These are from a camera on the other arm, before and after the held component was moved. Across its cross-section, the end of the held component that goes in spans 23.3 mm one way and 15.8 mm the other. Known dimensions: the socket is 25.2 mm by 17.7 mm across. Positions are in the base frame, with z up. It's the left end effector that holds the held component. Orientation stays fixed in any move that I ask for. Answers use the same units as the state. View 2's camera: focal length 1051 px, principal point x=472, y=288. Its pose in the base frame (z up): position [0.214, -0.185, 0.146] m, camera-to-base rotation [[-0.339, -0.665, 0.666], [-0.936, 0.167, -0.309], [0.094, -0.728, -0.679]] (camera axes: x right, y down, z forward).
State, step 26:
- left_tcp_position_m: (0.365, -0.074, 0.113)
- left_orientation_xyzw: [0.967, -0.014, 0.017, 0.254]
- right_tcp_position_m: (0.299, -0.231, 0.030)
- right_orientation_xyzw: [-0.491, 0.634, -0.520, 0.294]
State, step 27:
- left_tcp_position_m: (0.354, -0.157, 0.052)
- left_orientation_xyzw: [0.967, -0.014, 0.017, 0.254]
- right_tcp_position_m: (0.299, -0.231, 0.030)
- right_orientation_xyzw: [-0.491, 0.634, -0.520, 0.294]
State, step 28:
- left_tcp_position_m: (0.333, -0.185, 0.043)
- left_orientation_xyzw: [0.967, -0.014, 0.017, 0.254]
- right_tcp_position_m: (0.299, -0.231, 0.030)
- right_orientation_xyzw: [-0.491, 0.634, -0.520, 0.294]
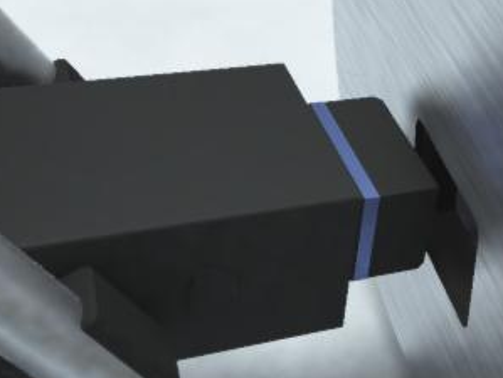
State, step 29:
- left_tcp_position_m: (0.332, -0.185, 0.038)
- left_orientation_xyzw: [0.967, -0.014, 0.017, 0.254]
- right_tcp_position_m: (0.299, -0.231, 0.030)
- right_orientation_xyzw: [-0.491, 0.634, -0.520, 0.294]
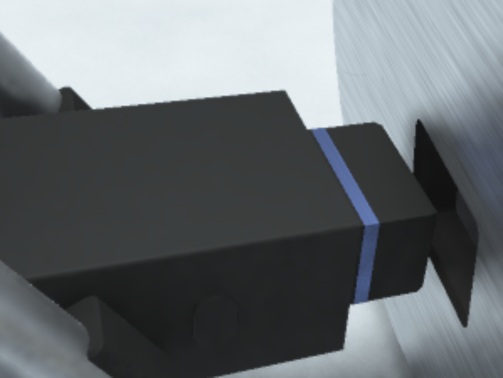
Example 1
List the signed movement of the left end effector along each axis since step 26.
(-0.033, -0.111, -0.075)

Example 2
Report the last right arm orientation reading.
[-0.491, 0.634, -0.520, 0.294]

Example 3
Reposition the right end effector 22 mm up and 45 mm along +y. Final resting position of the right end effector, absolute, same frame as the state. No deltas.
(0.299, -0.186, 0.052)
